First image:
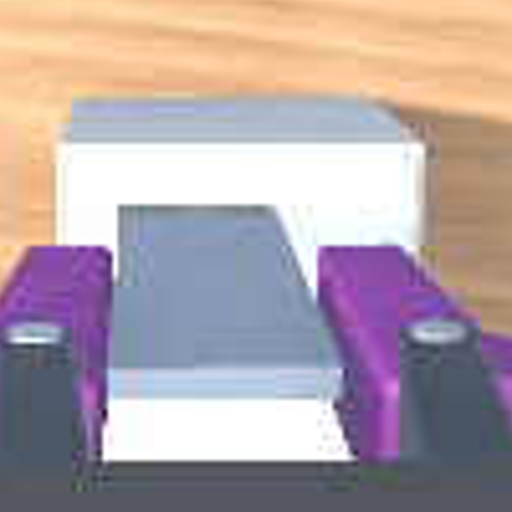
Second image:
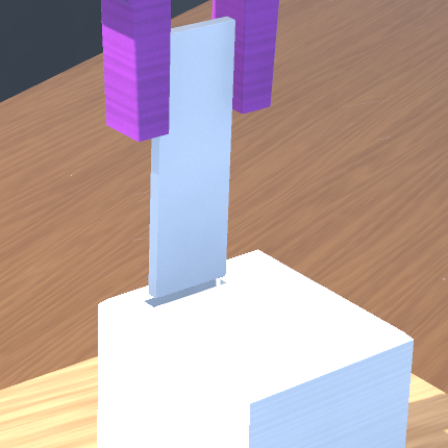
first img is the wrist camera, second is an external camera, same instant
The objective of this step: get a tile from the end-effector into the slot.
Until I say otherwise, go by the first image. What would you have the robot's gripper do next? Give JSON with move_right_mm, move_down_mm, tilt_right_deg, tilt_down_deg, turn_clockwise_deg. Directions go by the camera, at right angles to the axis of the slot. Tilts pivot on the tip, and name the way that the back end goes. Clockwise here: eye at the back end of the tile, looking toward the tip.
{"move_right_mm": -0.2, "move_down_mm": -0.5, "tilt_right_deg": 0, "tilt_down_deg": 0, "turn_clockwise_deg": 0}
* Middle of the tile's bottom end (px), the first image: [198, 225]
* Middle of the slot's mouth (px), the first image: [197, 218]
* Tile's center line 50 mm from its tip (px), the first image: [214, 317]
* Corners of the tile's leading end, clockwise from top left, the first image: [119, 213], [278, 213], [277, 236], [119, 236]
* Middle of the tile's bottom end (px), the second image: [187, 285]
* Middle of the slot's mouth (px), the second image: [185, 291]
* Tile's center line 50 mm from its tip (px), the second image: [192, 113]
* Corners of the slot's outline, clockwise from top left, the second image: [143, 300], [216, 276], [226, 282], [153, 307]
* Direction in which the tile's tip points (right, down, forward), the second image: [-0.06, 0.92, 0.39]
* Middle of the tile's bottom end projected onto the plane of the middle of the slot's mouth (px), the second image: [187, 292]
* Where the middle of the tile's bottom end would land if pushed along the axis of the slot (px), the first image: [198, 222]
